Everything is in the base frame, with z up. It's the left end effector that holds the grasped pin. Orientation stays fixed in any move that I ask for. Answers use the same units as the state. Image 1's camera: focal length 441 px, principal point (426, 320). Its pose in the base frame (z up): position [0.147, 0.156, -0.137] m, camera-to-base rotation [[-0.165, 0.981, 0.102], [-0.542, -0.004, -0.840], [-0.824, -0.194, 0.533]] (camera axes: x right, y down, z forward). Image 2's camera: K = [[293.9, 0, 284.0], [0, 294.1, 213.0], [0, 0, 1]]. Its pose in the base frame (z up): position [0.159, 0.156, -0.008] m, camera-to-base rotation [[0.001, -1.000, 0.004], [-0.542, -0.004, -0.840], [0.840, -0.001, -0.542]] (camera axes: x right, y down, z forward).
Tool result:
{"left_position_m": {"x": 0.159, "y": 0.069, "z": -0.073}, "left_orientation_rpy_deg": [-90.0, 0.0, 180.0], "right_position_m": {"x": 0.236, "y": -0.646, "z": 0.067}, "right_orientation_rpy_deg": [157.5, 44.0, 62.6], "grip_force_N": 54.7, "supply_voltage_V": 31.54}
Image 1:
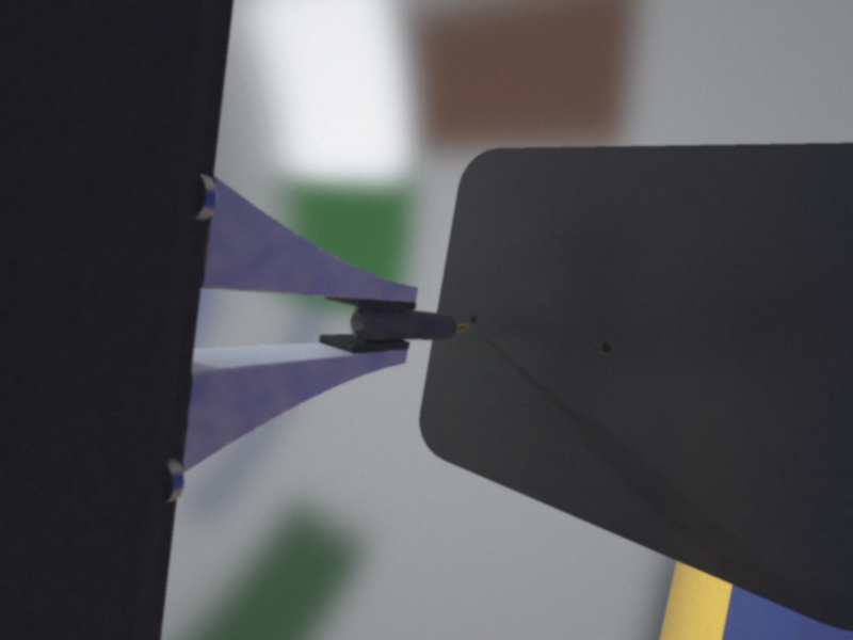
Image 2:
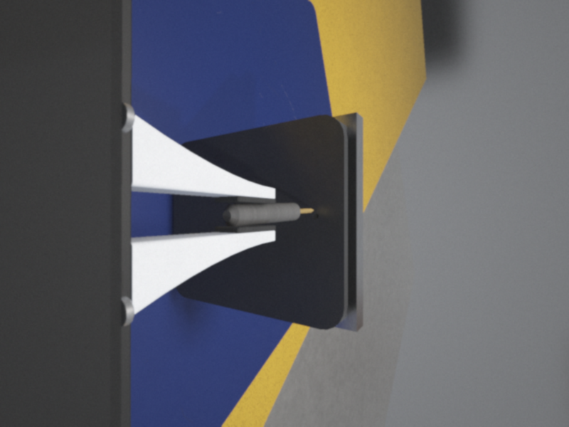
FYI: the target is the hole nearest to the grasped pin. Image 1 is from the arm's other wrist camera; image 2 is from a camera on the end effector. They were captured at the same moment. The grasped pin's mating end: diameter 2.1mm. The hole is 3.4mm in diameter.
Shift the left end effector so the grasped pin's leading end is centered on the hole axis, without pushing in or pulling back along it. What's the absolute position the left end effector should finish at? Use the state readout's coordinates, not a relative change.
{"x": 0.156, "y": 0.069, "z": -0.073}
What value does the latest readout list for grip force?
54.7 N
